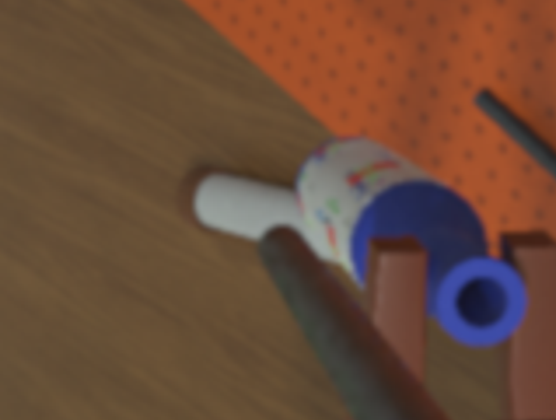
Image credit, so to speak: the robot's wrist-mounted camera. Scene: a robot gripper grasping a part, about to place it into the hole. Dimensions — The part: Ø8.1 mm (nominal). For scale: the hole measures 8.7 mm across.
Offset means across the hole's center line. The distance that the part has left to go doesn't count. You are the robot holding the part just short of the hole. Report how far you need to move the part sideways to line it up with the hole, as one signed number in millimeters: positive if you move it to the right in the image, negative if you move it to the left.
+33 mm

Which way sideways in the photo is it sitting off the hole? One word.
left

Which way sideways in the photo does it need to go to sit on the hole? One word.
right

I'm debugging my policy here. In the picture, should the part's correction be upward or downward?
Downward
